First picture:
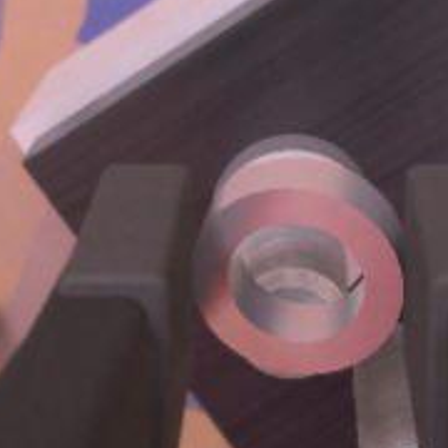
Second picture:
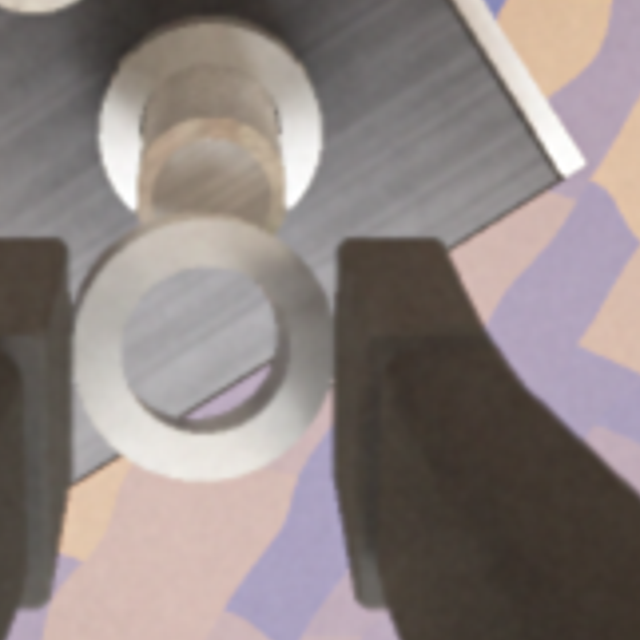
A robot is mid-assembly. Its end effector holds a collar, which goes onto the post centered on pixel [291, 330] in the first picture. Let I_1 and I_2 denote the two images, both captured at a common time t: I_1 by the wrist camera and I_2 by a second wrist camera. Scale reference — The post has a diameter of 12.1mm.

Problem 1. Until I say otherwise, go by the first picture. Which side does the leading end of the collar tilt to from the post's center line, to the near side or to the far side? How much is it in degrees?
9 degrees to the near side
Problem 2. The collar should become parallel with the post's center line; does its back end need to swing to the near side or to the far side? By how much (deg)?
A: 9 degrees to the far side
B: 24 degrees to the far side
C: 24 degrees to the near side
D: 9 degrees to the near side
D
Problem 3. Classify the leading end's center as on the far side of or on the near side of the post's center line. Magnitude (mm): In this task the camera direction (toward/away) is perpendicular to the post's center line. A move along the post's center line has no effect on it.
10 mm to the near side
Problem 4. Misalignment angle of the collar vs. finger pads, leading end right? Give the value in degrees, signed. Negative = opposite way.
8
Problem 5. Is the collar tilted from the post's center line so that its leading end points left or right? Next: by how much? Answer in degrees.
8 degrees right
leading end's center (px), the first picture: (304, 247)
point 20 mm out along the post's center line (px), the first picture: (290, 446)
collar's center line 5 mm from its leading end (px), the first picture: (297, 278)
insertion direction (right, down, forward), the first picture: [0.00, -0.16, 0.99]
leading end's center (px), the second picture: (195, 338)
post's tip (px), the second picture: (211, 197)
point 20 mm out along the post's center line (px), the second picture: (213, 268)
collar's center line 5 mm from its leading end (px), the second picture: (204, 349)
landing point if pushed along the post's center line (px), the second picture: (195, 324)
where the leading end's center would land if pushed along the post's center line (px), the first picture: (304, 232)
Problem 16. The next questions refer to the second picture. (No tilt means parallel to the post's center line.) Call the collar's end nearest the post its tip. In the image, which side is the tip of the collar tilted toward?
Left
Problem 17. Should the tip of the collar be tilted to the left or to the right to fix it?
The tip should be tilted to the right.
